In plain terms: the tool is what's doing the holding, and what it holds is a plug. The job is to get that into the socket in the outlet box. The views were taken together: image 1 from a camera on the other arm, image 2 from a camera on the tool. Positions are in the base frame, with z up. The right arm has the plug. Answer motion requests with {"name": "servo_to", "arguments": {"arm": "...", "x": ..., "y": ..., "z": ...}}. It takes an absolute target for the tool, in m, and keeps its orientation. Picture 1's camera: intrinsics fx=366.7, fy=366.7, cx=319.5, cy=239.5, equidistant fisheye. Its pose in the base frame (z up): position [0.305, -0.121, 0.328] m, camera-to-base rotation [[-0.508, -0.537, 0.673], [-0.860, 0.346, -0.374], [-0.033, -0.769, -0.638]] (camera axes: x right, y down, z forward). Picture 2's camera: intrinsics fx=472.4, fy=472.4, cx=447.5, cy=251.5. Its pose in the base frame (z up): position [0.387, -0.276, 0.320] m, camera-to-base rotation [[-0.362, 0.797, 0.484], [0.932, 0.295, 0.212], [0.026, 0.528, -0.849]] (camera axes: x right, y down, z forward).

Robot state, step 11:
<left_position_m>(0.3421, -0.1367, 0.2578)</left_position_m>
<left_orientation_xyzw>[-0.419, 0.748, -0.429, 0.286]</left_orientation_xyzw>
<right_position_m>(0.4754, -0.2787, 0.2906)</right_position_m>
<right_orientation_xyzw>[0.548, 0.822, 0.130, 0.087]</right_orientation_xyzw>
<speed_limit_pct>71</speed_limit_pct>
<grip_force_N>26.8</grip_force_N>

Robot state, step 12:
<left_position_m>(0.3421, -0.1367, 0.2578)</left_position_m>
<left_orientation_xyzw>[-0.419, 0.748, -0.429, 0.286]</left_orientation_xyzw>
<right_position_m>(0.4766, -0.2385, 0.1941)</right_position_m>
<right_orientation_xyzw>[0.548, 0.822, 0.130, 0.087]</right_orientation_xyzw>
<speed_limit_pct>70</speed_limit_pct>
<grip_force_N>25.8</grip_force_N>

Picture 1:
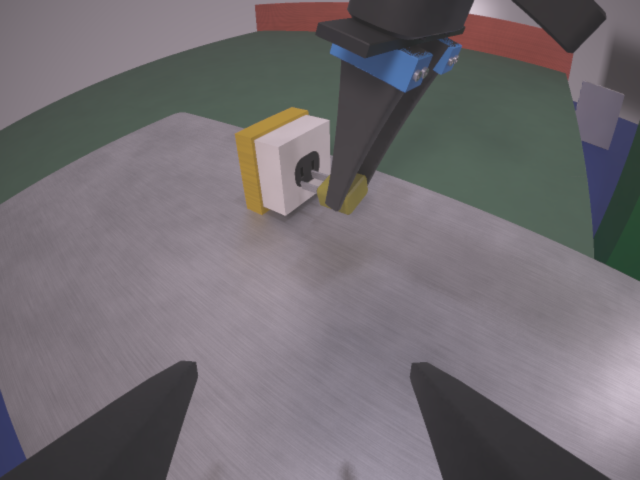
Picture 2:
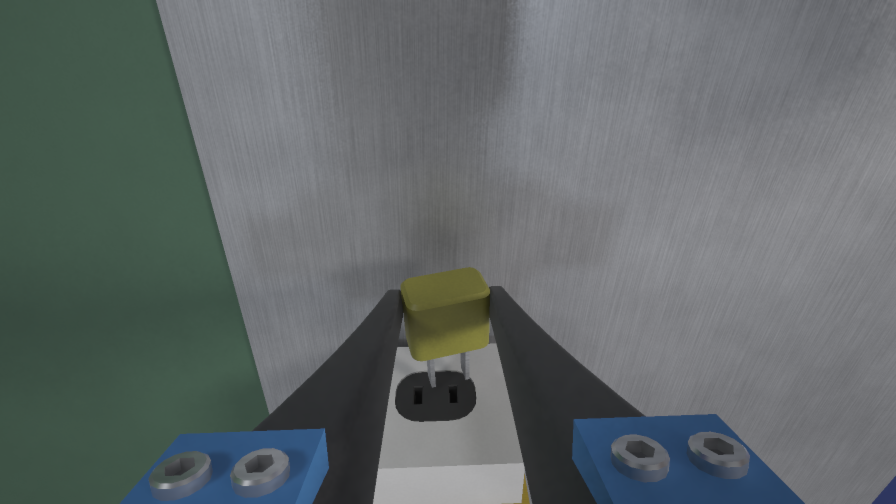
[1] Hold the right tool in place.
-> {"name": "servo_to", "arguments": {"arm": "right", "x": 0.4766, "y": -0.2385, "z": 0.1941}}
